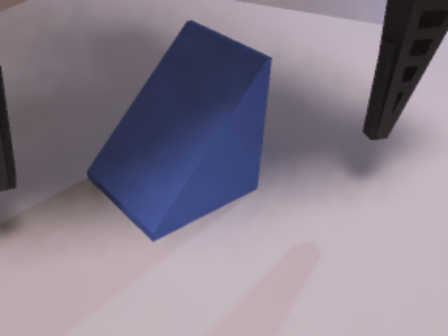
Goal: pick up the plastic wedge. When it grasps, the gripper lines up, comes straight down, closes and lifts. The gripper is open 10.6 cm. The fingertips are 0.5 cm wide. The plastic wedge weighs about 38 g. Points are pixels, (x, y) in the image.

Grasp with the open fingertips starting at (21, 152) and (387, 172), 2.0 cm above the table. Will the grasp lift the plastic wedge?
No.
